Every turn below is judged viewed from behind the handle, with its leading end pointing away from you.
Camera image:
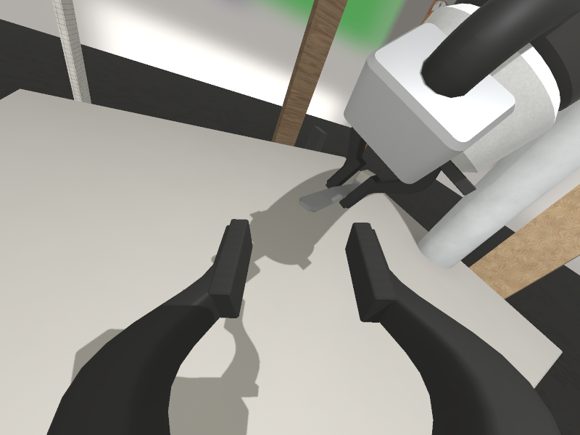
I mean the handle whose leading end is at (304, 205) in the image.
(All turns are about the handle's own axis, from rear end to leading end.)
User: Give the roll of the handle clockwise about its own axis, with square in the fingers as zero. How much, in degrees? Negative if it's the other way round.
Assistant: 19
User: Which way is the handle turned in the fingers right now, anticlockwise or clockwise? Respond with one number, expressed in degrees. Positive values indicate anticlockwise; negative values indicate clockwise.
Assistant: -19
